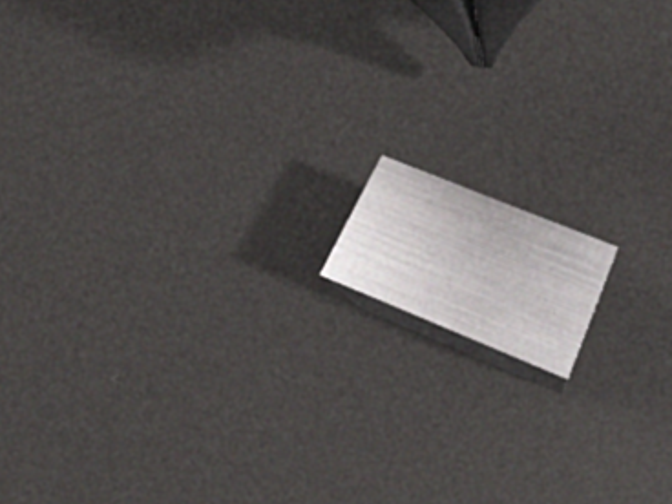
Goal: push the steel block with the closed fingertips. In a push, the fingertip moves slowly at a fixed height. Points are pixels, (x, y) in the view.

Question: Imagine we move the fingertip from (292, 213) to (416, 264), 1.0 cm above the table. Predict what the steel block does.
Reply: It slides along with almost no turn.
